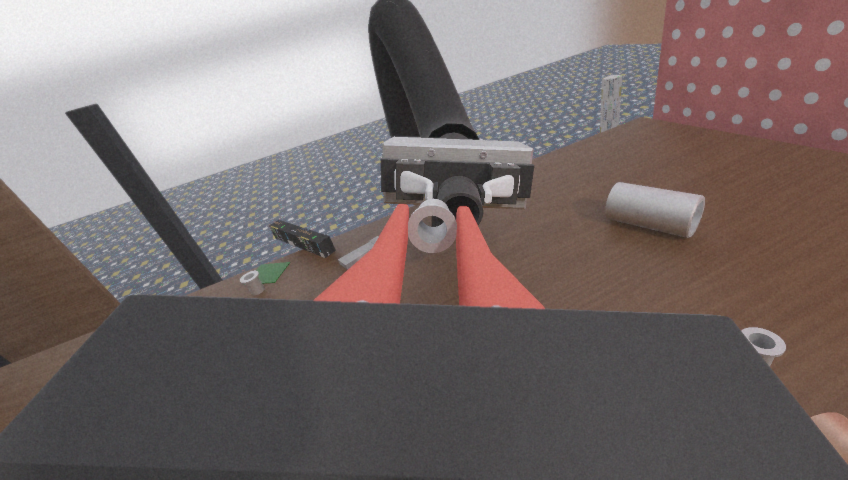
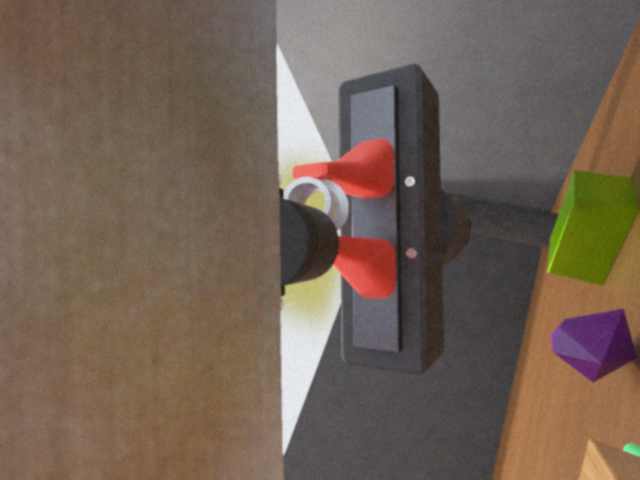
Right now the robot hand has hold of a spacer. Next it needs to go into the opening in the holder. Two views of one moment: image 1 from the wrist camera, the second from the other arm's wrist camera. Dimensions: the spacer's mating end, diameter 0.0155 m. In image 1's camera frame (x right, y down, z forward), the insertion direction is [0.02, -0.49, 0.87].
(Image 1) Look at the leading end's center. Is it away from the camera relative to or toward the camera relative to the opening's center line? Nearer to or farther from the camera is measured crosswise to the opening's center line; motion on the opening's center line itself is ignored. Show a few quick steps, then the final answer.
Leading end at (433, 214), opening at (460, 213)
Gap along the axis ≈ 4.4 mm
Pushed straight in, it lands at (433, 210)
Its miss has a component of 4.2 px toward the camera
Scale that way ≈ 1.89 px/mm
Offset = 4.2 / 1.89 = 2.2 mm
Answer: toward
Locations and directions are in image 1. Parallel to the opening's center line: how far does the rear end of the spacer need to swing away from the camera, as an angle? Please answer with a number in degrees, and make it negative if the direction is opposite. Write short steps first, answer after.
Leading end at (433, 214)
20 mm back along its center line: (432, 228)
If it were straight, that would be at (432, 234)
The difference has a component of 6.0 px toward the camera
At about 2.11 px/mm, that's 6.0 / 2.11 = 2.8 mm
Its rear end leans asin(2.8 / 20) = 8° that way, so its leading end points away from the camera
Answer: 8
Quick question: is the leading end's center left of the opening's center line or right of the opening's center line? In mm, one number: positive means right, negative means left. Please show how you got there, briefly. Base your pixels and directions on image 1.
Leading end at (433, 214), opening at (460, 213)
Gap along the axis ≈ 4.4 mm
Pushed straight in, it lands at (433, 210)
Its miss has a component of 26.5 px left
Scale that way ≈ 2.07 px/mm
Offset = 26.5 / 2.07 = 12.8 mm
Answer: -12.8
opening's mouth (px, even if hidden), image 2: (303, 243)
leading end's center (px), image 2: (306, 201)
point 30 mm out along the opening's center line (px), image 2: (334, 244)
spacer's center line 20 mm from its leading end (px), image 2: (319, 207)
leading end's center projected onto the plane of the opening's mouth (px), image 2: (300, 200)
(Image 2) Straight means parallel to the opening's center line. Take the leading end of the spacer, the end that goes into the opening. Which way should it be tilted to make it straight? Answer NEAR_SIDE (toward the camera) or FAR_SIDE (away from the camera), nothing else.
FAR_SIDE
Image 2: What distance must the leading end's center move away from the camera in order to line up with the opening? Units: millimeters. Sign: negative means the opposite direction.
-3.5
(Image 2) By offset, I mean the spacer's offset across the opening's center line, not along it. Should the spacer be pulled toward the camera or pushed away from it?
pulled
